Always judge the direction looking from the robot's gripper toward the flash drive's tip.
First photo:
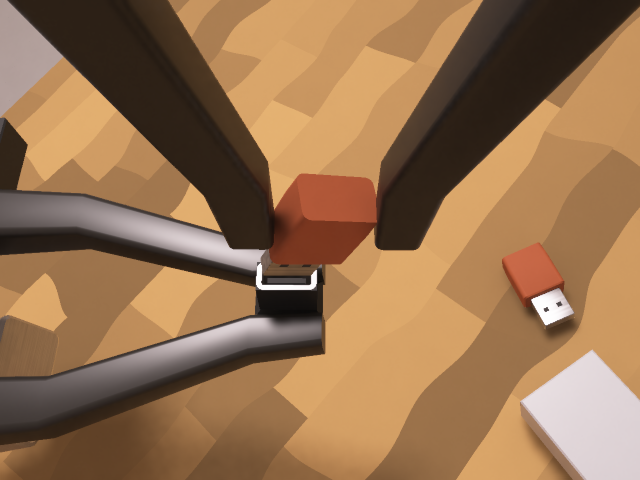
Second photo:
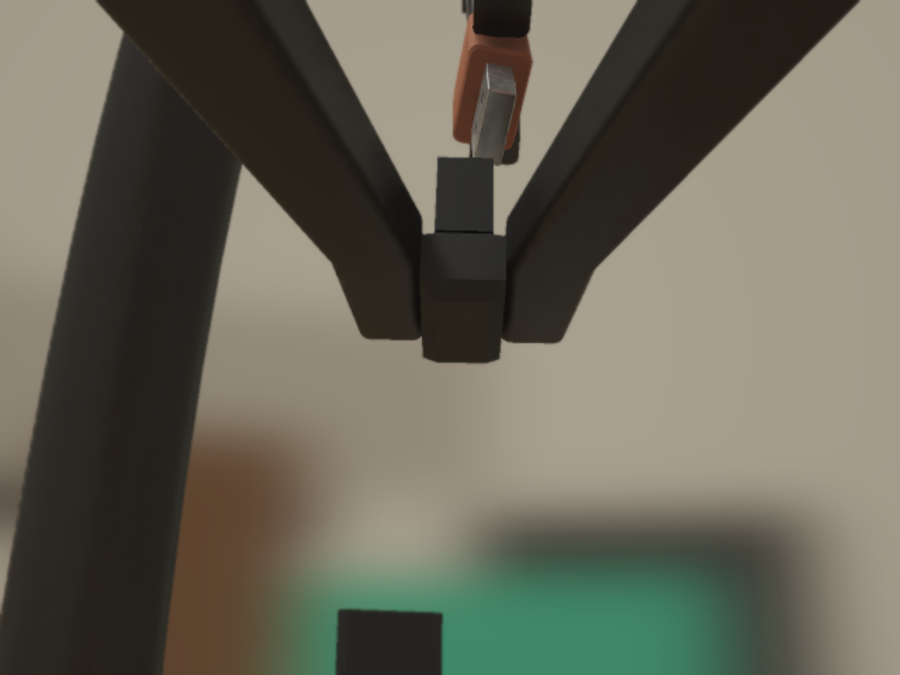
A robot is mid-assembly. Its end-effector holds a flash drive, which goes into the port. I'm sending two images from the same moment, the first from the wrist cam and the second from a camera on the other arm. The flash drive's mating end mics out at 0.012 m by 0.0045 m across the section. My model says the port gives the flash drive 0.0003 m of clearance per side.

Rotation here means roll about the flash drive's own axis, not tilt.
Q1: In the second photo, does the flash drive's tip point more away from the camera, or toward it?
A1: toward
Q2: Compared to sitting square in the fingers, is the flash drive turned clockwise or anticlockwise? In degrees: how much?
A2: anticlockwise, 10 degrees
